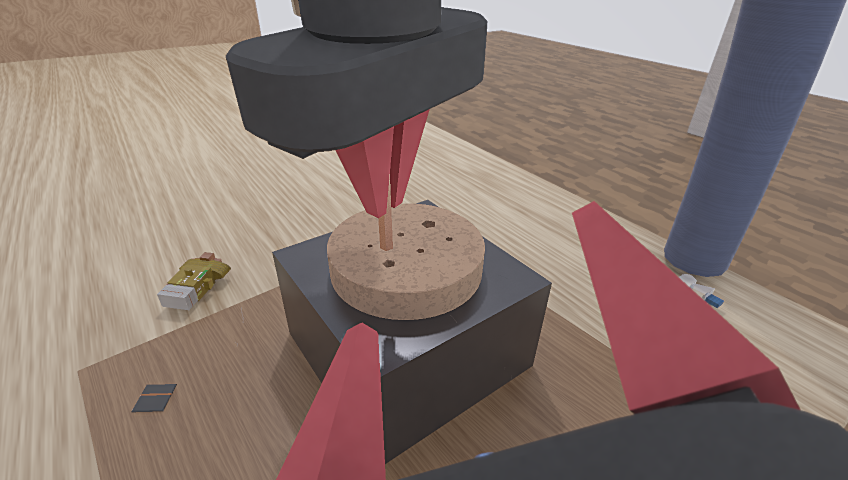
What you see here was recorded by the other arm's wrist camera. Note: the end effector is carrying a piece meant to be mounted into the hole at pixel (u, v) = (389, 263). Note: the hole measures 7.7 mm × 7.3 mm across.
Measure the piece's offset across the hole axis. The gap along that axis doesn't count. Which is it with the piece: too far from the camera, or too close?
Too close to the camera, 14.7 mm.

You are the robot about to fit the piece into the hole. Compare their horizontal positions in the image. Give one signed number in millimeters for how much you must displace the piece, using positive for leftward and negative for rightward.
-1.0 mm
